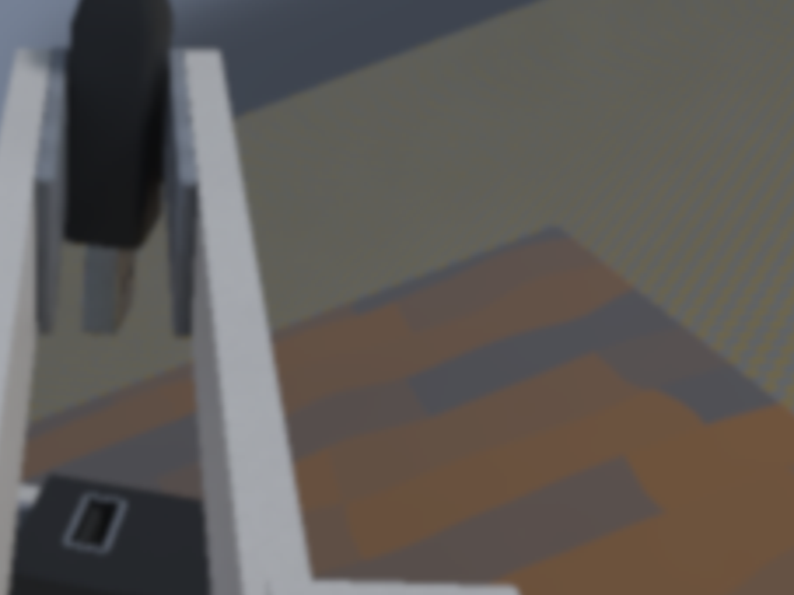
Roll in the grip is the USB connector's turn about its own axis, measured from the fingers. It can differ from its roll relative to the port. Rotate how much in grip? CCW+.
+11°

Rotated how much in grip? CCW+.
-11°
